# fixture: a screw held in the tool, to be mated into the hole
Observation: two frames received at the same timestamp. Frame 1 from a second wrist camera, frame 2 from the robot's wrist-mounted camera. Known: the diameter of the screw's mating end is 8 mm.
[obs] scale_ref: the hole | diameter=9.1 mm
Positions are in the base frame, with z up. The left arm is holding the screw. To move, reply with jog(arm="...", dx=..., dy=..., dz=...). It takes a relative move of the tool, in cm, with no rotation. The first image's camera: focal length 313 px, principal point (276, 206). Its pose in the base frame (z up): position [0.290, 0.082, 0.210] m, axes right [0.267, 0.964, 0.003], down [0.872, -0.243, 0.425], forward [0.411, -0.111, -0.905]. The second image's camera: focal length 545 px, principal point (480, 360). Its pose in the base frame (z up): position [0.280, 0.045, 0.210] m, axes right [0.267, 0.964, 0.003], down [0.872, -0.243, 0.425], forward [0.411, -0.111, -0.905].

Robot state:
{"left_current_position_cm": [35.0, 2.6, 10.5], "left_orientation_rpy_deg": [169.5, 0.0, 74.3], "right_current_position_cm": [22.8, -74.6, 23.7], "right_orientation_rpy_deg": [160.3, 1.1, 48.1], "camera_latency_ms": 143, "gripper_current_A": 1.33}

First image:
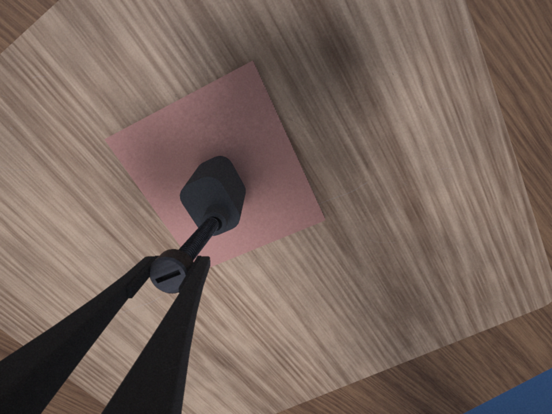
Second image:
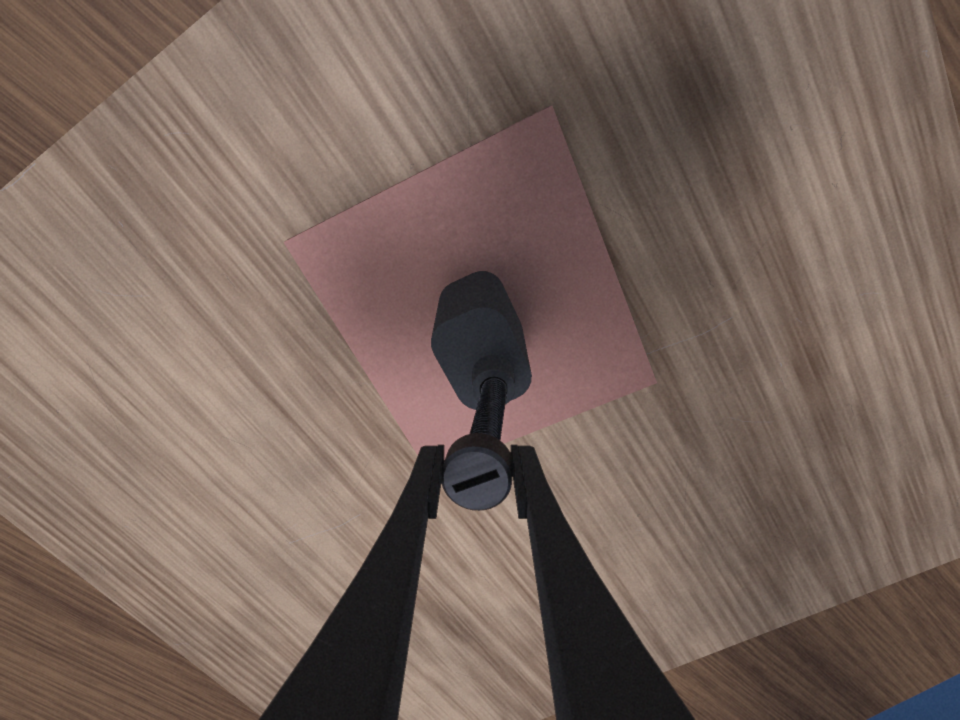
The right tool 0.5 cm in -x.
jog(arm="right", dx=-0.5, dy=0.0, dz=0.0)
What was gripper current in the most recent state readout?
1.33 A
